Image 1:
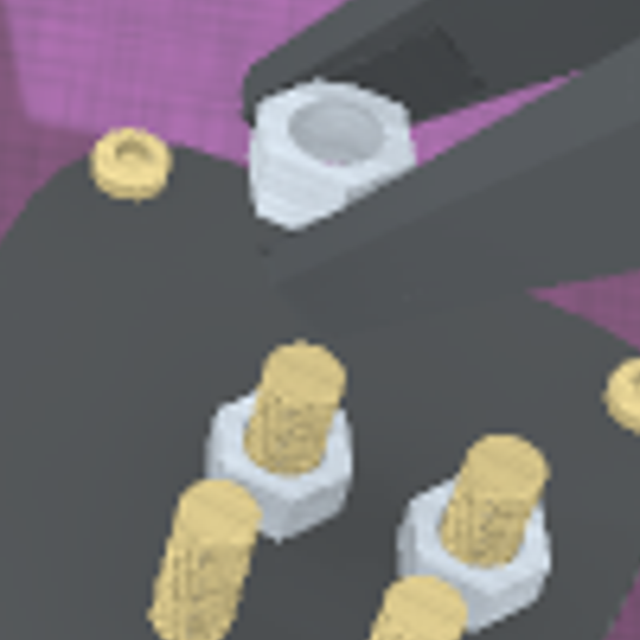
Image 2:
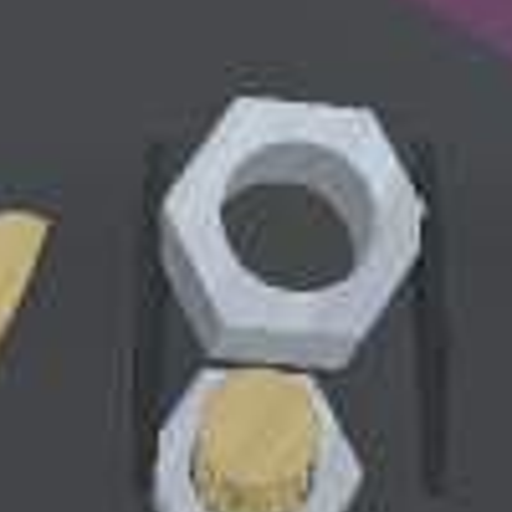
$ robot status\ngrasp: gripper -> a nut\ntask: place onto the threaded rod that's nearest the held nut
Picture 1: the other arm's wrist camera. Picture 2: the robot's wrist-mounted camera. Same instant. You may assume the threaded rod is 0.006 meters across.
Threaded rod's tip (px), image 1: [305, 373]
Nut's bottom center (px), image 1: [322, 191]
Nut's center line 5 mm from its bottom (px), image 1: [336, 133]
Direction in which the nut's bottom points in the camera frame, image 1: [-0.05, 0.59, 0.81]
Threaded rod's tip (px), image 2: [258, 426]
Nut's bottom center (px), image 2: [279, 253]
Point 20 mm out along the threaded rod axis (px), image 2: [277, 305]
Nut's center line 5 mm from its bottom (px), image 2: [298, 216]
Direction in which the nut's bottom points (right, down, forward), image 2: [-0.16, 0.42, 0.90]
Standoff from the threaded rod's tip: 19.1 mm
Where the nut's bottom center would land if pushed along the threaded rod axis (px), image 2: [261, 374]
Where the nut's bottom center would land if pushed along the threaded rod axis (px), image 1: [270, 372]
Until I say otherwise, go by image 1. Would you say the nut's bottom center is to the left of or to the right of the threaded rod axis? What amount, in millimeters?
Left, 2.4 mm
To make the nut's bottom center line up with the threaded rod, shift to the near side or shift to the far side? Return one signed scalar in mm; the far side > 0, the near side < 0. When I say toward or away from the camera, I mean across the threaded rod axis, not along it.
0.8
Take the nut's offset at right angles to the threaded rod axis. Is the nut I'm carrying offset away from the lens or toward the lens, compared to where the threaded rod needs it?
It's offset toward the lens.
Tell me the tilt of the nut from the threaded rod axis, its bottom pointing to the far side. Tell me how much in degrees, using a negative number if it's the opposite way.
-6
